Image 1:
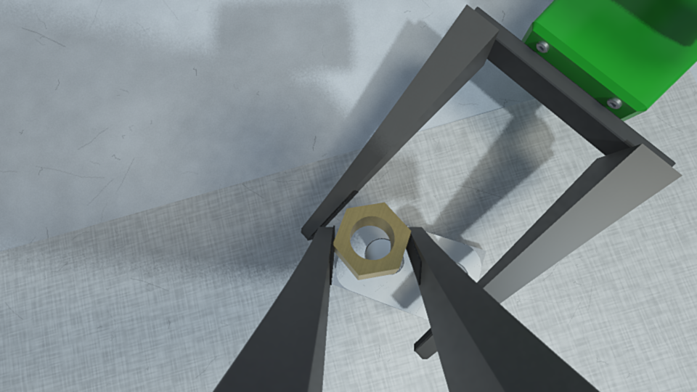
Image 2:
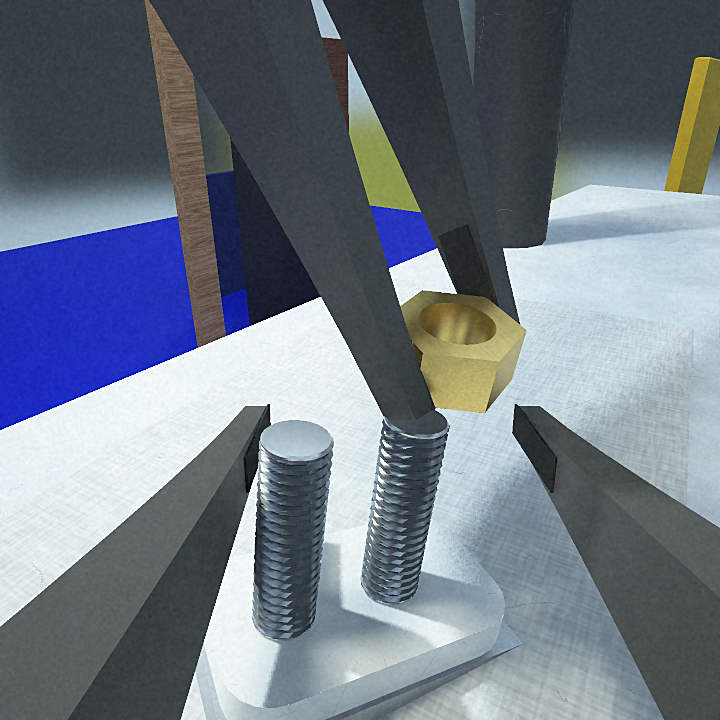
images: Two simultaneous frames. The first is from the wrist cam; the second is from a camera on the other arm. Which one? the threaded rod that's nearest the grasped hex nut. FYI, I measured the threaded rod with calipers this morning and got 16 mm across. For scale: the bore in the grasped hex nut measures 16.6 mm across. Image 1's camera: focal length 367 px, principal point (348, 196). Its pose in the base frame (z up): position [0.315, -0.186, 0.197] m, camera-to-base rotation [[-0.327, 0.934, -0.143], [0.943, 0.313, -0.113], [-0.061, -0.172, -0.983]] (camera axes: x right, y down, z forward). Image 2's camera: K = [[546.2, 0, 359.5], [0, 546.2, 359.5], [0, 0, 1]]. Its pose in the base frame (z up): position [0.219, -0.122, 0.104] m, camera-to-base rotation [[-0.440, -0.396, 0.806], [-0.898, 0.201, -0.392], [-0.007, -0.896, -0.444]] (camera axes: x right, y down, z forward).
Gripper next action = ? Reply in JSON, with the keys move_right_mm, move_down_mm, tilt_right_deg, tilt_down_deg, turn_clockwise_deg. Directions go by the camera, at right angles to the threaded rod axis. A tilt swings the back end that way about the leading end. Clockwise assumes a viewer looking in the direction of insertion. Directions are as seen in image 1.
{"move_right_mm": 3.5, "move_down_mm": 3.5, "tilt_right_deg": -10, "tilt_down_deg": 8, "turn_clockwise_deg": 0}
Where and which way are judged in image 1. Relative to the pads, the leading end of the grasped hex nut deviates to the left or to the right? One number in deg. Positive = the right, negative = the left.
0
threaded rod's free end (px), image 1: (381, 255)
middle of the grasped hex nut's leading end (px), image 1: (370, 245)
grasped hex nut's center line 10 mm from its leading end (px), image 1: (371, 239)
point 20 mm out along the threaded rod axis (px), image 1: (376, 252)
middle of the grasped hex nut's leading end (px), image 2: (446, 373)
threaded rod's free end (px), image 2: (416, 418)
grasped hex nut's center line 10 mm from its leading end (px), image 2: (454, 336)
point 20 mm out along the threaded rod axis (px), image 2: (430, 339)
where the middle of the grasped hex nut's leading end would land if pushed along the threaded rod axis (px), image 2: (437, 420)
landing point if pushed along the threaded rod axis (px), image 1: (373, 247)
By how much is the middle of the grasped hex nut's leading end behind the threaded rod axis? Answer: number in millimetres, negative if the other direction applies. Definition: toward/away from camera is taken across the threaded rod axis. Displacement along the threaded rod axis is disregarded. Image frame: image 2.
1.0
